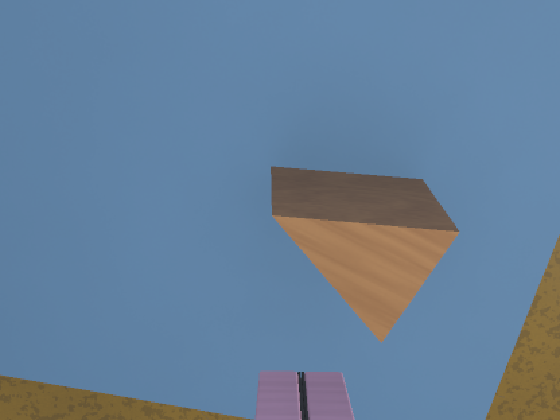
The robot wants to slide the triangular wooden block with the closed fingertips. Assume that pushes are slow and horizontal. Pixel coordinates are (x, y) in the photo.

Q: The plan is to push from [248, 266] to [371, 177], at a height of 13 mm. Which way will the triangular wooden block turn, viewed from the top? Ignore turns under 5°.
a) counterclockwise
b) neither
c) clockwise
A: c
